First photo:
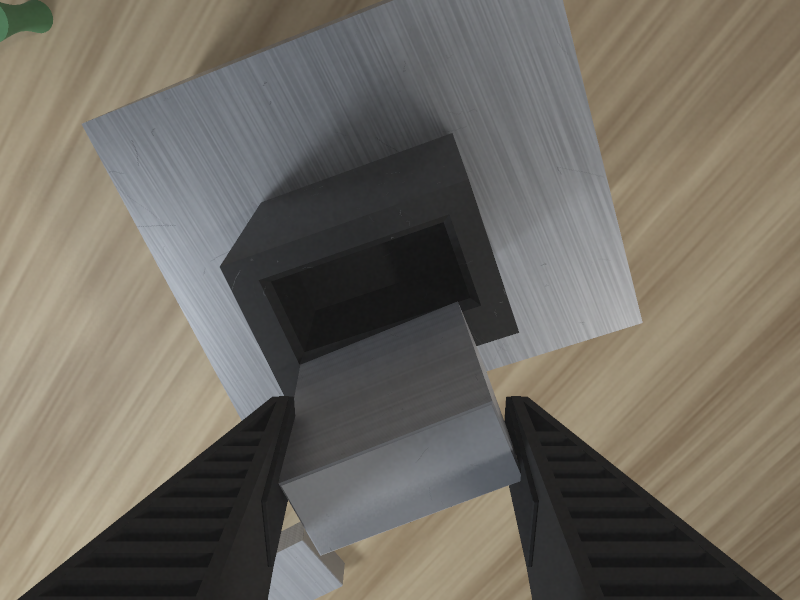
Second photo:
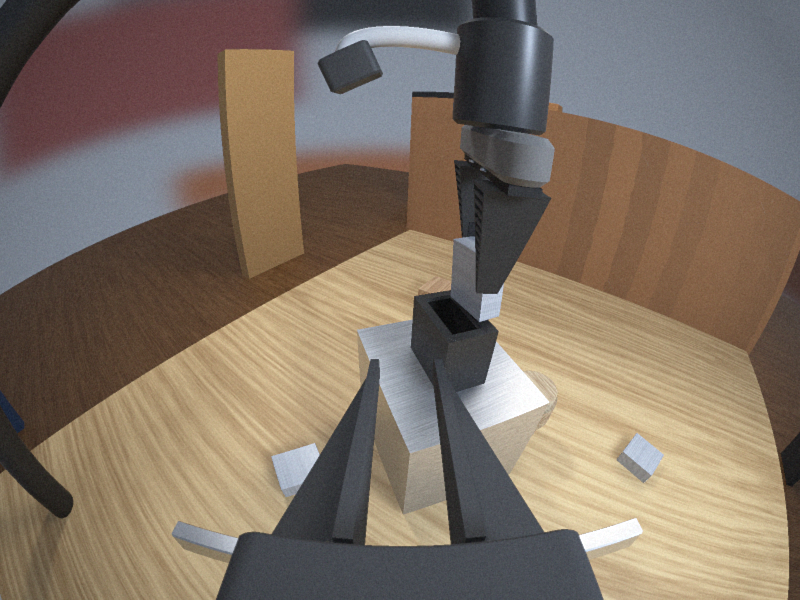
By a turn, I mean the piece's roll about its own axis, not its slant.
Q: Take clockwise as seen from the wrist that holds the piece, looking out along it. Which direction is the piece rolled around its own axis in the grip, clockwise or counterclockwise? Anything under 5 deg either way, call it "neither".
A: Counterclockwise
